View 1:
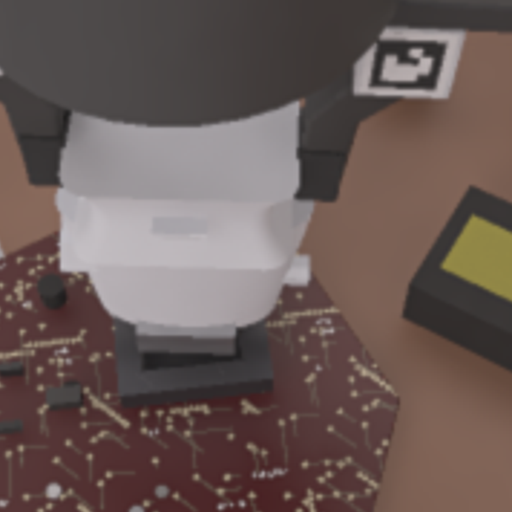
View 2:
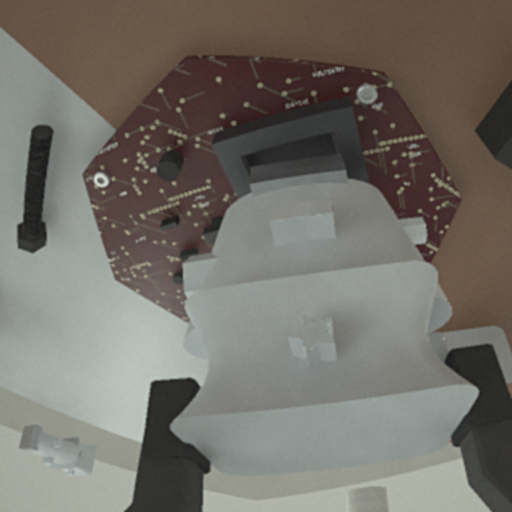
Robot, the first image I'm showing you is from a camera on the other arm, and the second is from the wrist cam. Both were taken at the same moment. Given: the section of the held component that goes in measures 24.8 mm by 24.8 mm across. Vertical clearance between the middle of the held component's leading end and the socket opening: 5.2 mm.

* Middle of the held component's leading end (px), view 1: (188, 313)
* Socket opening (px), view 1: (188, 319)
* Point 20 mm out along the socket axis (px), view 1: (183, 280)
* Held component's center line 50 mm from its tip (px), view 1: (184, 198)
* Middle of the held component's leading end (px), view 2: (301, 193)
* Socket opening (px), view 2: (299, 181)
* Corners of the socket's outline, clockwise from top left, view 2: (244, 157), (331, 135), (349, 204), (272, 221)
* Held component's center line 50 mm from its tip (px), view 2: (317, 335)
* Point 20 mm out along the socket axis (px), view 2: (301, 223)
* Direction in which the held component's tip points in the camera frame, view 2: [-0.06, -0.79, 0.60]
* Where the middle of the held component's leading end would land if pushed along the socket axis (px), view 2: (301, 183)
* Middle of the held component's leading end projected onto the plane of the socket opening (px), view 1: (189, 322)
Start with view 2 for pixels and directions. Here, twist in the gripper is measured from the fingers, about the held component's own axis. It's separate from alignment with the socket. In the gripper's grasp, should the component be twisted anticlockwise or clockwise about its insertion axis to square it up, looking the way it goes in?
Clockwise
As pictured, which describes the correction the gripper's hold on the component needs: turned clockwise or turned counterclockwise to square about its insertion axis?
It needs to be turned clockwise.
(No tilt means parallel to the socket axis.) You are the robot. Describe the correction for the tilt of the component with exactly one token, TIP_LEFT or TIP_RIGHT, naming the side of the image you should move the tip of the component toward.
TIP_RIGHT
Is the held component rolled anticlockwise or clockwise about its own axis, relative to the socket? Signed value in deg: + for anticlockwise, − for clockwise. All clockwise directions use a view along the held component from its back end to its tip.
-8
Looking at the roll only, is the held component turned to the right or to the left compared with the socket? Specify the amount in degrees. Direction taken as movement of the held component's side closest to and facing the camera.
Right, 8°
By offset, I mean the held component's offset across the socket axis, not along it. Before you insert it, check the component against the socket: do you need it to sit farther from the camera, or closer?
Closer
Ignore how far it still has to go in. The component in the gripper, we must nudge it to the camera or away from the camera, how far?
To the camera, 1.0 mm.
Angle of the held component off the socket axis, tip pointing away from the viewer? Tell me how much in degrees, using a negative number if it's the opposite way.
1
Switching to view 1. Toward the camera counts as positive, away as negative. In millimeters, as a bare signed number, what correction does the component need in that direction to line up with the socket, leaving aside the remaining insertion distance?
-1.1
